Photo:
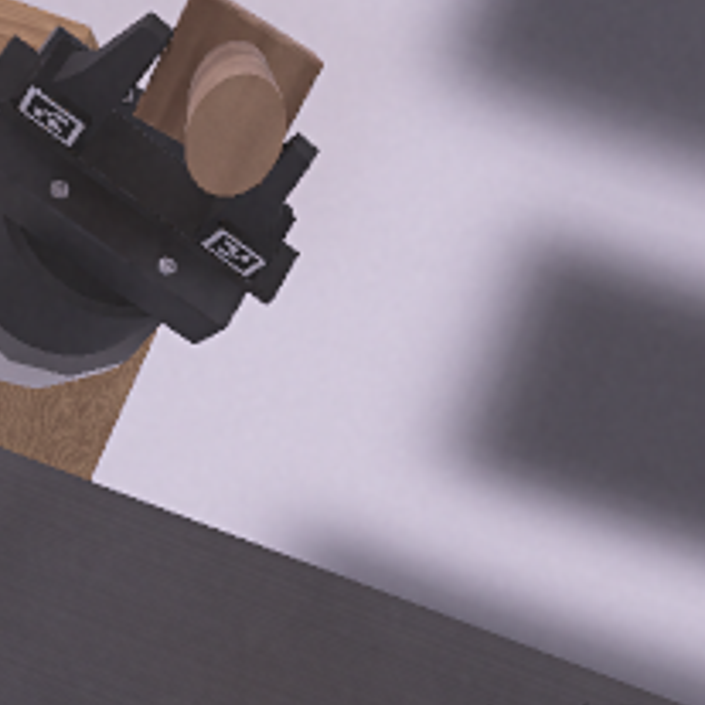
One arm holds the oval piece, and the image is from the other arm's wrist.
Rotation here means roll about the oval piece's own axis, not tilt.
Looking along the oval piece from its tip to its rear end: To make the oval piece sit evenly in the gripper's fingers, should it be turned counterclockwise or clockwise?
clockwise
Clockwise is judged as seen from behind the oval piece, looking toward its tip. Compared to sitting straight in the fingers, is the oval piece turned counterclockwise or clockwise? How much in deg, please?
clockwise, 9°
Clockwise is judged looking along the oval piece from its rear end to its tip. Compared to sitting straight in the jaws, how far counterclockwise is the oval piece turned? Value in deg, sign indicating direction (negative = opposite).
-9
